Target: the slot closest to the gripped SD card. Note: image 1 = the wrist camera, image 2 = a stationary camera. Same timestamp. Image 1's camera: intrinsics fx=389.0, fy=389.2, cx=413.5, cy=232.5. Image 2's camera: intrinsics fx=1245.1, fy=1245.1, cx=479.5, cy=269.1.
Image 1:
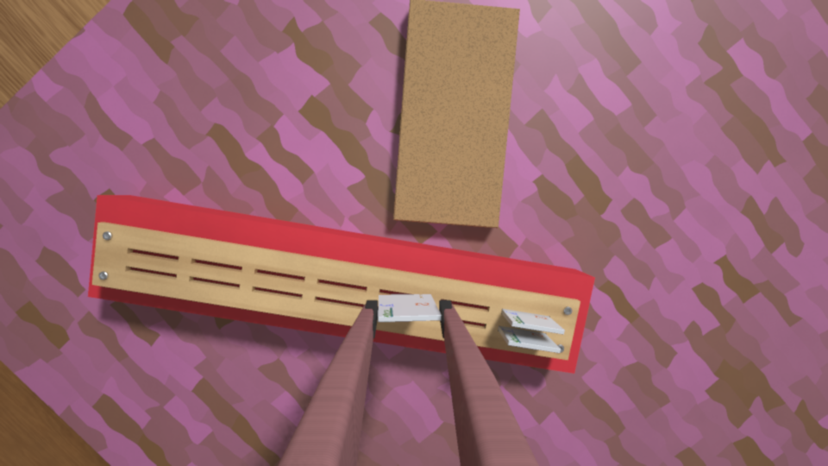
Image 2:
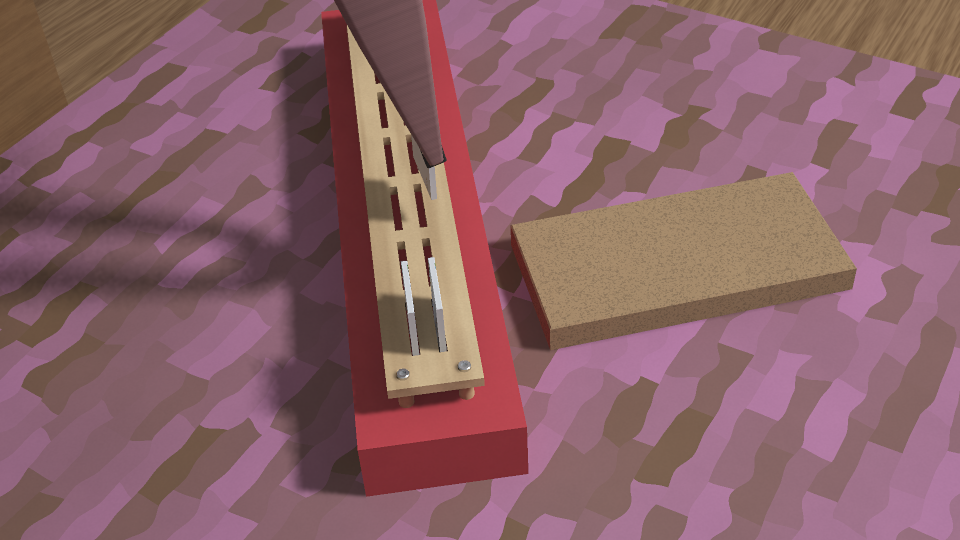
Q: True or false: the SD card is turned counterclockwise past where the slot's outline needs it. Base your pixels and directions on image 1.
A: True
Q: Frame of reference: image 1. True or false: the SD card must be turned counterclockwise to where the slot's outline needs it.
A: False
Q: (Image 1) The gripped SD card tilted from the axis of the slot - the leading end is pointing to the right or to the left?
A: Left
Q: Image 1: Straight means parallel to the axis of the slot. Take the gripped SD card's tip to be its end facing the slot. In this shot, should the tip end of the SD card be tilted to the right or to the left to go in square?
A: It should be tilted to the right.
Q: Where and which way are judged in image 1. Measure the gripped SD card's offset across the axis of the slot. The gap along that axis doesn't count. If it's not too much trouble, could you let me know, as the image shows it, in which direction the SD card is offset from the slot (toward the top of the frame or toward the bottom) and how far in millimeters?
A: Toward the top of the frame, 2.7 mm
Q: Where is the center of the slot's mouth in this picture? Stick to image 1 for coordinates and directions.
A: (403, 295)
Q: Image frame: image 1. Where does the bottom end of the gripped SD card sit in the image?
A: (404, 296)
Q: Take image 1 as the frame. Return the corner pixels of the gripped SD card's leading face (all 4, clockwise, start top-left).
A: (378, 295), (430, 294), (430, 298), (378, 299)
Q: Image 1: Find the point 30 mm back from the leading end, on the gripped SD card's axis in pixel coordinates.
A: (409, 317)
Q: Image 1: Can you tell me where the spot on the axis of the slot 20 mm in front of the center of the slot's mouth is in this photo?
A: (403, 307)
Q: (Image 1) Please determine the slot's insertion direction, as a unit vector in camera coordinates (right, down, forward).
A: [-0.02, -0.09, 1.00]
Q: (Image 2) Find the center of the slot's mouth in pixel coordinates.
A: (420, 205)
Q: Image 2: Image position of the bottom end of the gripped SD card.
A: (425, 177)
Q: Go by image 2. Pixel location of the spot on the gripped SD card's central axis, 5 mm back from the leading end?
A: (424, 167)
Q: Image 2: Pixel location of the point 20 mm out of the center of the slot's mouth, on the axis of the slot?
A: (415, 162)
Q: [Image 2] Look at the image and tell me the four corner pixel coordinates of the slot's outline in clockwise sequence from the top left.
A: (413, 184), (420, 183), (427, 226), (419, 227)
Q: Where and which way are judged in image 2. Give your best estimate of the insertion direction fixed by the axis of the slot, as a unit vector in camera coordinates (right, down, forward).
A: [0.05, 0.73, 0.69]
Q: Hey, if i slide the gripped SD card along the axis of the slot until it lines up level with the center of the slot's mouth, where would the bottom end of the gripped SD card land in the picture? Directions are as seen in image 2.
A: (427, 204)
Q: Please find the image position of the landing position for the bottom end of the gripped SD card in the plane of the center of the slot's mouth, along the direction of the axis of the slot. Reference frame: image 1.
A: (405, 290)
